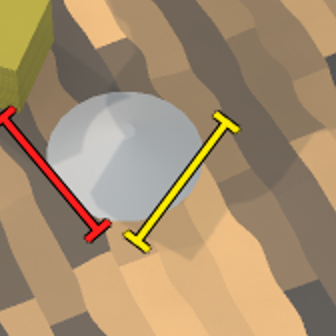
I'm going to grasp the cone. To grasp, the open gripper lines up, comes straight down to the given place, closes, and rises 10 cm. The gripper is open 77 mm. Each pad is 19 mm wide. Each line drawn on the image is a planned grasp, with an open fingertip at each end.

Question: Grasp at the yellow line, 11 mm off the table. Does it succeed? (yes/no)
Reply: no
